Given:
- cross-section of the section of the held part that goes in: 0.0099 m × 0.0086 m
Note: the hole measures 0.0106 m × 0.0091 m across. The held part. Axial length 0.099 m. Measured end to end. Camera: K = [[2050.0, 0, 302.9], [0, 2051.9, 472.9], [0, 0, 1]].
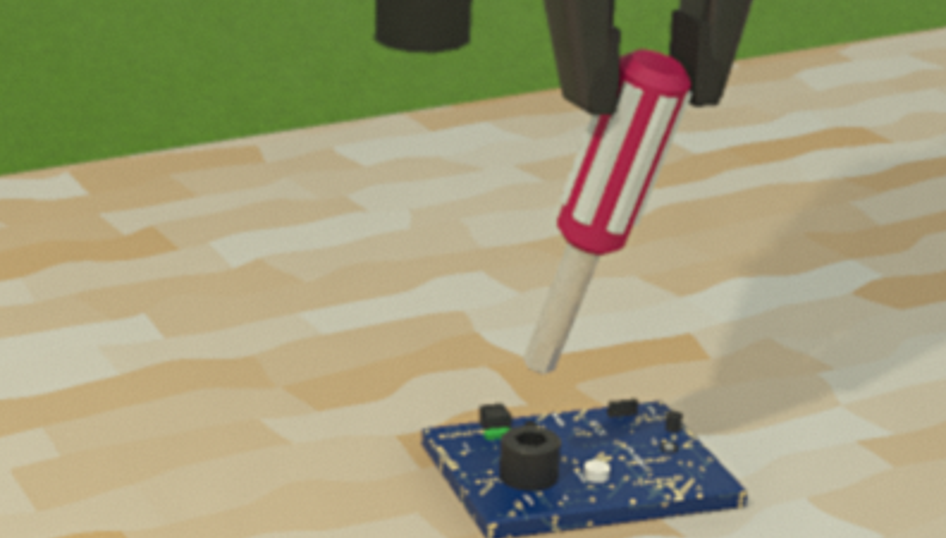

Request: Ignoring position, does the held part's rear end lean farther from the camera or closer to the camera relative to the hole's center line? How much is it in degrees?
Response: closer, 5°

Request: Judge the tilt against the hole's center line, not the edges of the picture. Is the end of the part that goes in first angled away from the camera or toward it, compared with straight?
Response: away

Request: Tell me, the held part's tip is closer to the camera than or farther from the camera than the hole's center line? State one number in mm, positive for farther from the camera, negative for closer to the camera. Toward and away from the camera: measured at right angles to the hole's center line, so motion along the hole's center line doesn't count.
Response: -0.9

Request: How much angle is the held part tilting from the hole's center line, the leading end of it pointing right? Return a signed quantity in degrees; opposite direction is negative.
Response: -15

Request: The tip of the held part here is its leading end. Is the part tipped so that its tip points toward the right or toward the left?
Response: Its tip points toward the left.

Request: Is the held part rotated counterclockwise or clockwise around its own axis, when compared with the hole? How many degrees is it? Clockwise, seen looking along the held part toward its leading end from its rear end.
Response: Unclear from this view: probably between 7° clockwise and 26° counterclockwise. A closer look or another angle would help.

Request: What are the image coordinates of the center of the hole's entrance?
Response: [531, 438]

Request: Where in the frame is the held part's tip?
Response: [538, 366]

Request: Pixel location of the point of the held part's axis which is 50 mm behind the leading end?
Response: [595, 220]

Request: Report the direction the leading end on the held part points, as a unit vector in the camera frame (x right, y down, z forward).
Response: [-0.26, 0.78, 0.56]

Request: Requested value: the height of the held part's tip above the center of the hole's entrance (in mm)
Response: 24.5 mm

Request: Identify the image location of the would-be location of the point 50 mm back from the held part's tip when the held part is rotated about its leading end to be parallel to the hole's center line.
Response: [549, 205]

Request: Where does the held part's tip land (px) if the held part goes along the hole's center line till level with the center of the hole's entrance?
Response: [533, 440]
